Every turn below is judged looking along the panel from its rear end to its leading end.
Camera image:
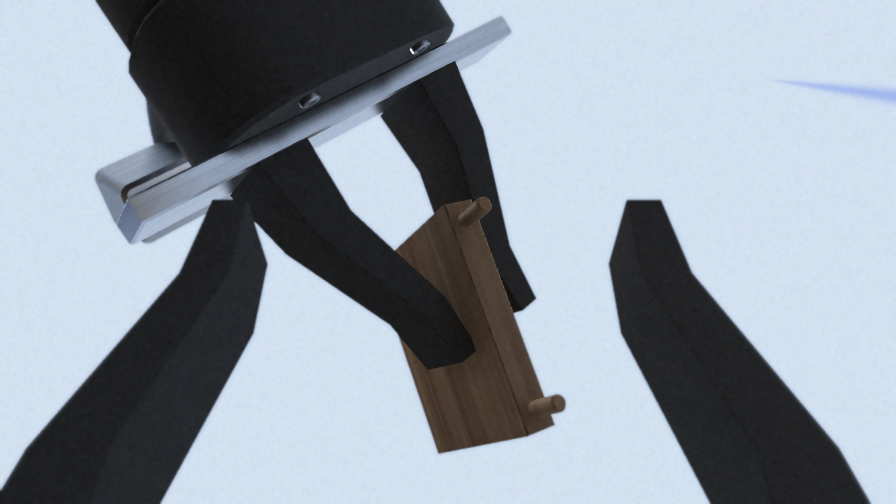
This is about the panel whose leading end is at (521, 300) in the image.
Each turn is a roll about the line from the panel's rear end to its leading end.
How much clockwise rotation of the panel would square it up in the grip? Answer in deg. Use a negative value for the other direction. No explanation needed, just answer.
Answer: +19

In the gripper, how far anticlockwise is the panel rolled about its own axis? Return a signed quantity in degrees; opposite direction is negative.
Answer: +19
